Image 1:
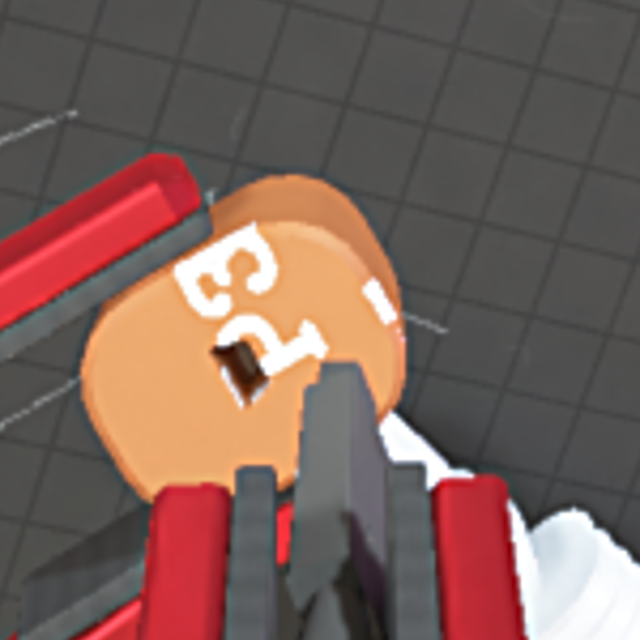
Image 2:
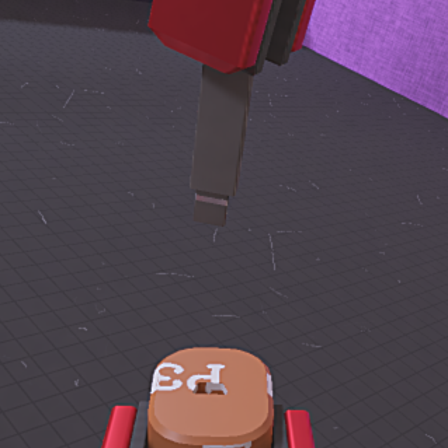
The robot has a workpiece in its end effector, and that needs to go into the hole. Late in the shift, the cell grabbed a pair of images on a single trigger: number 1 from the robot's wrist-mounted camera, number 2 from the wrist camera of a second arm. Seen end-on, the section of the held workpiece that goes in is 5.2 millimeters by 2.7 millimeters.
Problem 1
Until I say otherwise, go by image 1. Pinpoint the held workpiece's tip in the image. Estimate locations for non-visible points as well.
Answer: (350,389)

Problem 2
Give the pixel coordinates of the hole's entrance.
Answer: (242,370)

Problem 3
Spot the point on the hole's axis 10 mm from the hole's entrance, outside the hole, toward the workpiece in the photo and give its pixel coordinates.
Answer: (237,410)

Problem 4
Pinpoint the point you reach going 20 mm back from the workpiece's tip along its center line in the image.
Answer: (343,527)

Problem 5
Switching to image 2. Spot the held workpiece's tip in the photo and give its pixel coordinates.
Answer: (209,220)

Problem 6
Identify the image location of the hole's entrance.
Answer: (210,388)

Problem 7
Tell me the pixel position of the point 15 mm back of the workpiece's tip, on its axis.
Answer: (220,134)

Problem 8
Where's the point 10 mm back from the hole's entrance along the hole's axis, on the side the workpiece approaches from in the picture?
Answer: (212,335)

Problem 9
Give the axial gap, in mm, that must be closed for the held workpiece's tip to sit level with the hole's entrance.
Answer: 25.2 mm

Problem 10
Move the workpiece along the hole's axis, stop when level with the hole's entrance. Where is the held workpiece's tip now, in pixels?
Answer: (204,352)

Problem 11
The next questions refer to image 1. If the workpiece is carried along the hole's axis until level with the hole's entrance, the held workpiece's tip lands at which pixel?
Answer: (347,291)

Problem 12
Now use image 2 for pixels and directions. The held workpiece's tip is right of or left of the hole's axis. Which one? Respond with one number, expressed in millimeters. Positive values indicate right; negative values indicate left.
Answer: -1.1

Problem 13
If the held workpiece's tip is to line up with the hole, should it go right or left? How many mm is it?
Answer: 1.1 mm right

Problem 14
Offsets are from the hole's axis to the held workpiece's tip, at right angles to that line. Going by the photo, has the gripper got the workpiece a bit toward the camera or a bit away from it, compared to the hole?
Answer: A bit away from the camera, 10.2 mm.

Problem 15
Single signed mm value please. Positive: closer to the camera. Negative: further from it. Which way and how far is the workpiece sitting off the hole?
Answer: -10.2

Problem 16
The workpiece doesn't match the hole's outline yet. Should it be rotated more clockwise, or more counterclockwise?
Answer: It should be rotated more counterclockwise.

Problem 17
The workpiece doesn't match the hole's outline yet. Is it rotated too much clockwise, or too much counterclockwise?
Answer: It's rotated too much clockwise.

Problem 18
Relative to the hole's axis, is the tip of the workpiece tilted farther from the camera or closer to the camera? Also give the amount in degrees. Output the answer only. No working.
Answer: 4° farther

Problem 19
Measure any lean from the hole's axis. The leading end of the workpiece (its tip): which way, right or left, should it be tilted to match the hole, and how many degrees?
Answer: Right, 4°

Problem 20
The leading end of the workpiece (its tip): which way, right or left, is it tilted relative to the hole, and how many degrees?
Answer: Left, 4°

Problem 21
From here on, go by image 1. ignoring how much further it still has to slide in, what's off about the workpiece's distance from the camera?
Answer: it's too close

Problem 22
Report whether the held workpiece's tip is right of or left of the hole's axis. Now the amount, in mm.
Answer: 7.9 mm right

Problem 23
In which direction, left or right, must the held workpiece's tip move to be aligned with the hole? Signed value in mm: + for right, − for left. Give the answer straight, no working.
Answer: -7.9

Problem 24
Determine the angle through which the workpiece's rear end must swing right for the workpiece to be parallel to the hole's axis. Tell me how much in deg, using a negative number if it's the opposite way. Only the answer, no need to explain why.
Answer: 1
